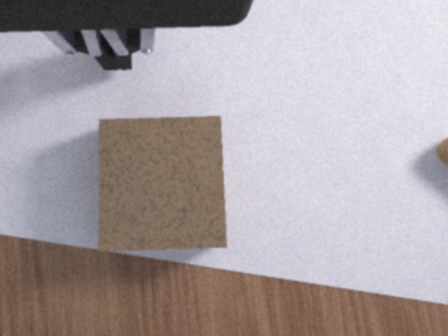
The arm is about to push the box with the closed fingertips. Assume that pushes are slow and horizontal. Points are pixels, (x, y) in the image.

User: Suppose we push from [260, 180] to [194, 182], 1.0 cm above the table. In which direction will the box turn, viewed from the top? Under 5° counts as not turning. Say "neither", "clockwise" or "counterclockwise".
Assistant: neither
